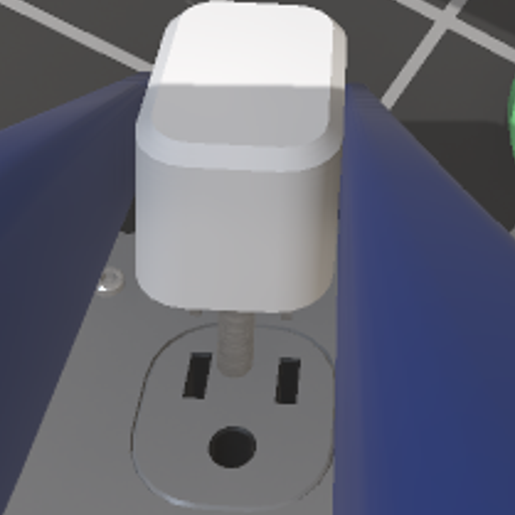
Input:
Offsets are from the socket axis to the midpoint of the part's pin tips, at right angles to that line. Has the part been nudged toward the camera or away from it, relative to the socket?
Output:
Away from it
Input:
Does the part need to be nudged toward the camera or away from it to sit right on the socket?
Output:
Toward it
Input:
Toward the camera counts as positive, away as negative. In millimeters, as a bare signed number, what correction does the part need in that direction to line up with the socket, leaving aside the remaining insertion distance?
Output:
5
